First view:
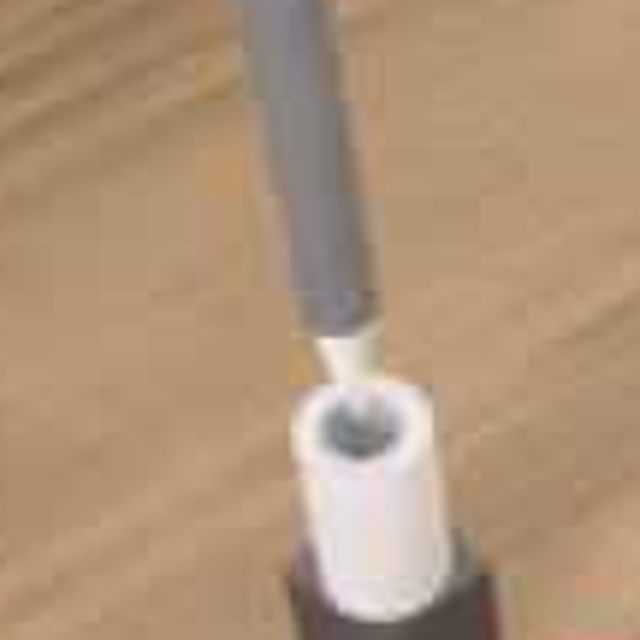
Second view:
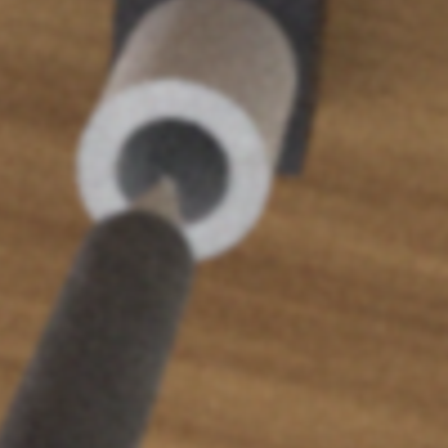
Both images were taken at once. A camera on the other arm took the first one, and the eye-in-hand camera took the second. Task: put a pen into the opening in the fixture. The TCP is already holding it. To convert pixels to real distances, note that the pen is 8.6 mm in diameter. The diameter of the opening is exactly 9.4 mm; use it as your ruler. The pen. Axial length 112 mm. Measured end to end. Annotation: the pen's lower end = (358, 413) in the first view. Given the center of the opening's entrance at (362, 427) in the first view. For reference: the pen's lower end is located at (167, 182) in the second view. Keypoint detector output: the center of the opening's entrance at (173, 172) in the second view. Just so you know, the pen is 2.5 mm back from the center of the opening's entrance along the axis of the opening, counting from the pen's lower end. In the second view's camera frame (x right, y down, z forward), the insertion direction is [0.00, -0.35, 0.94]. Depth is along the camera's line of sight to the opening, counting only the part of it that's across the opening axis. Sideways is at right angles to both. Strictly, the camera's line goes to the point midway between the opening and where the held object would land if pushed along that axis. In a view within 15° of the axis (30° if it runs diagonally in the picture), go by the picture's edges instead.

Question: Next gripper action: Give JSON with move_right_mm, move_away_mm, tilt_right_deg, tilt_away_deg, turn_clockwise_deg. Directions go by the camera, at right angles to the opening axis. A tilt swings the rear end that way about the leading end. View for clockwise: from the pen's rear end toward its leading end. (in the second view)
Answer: {"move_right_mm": 0.1, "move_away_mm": 0.0, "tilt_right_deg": 0, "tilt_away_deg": 0, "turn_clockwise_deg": 0}
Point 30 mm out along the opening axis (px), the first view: (330, 248)
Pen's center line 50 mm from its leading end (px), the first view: (301, 93)
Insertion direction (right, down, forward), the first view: [-0.02, 0.68, 0.73]
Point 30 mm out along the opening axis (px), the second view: (120, 313)
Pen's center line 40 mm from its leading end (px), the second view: (91, 384)
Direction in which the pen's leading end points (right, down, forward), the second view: [0.00, -0.35, 0.94]
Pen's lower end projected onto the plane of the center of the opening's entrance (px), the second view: (171, 171)
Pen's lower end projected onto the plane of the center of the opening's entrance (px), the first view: (360, 427)
